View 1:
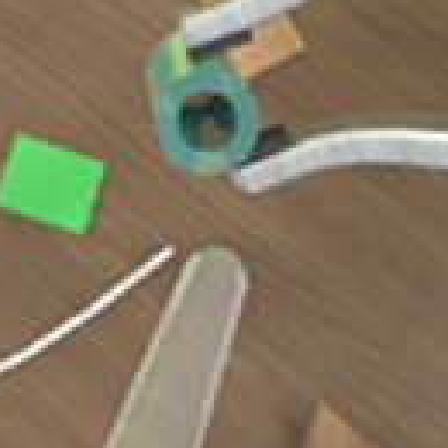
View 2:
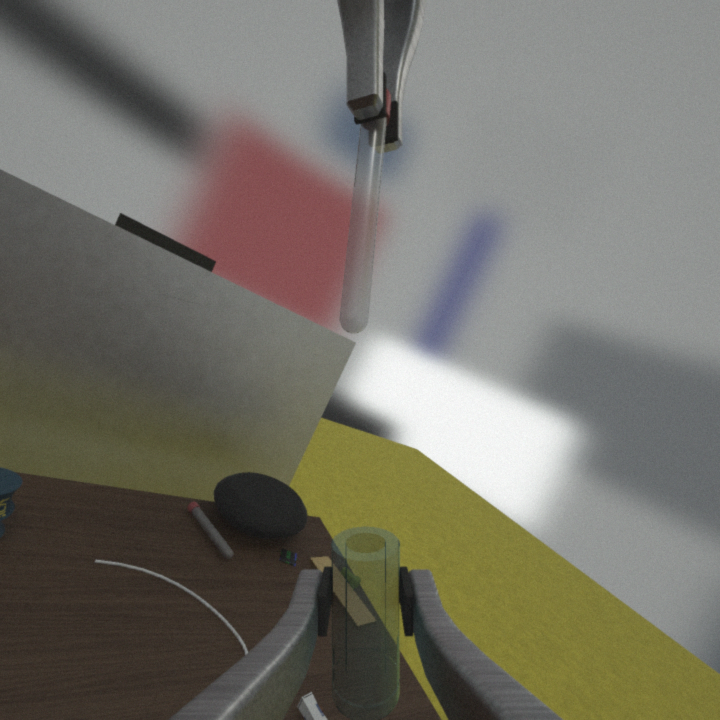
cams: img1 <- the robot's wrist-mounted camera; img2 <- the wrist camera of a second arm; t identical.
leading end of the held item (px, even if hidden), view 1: (218, 270)
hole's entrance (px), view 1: (207, 121)
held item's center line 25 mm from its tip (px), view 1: (193, 337)
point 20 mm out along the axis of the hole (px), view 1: (217, 148)
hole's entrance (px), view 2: (365, 542)
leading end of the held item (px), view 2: (352, 332)
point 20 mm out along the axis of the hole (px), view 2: (365, 478)
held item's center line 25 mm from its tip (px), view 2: (359, 261)
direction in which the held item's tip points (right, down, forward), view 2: [-0.09, 0.98, -0.18]
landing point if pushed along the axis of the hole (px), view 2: (352, 532)
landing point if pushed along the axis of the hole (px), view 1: (187, 152)
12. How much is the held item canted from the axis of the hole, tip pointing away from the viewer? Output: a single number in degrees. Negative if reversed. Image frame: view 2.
-12
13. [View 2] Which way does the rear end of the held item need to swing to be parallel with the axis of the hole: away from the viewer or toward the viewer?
toward
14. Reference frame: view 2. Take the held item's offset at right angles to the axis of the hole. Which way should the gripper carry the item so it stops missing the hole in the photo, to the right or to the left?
It should carry it to the right.
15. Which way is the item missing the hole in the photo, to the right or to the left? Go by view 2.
It's missing it to the left.
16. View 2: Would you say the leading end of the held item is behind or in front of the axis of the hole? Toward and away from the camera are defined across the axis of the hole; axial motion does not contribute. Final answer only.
behind
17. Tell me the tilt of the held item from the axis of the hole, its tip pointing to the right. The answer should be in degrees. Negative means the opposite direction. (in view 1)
12
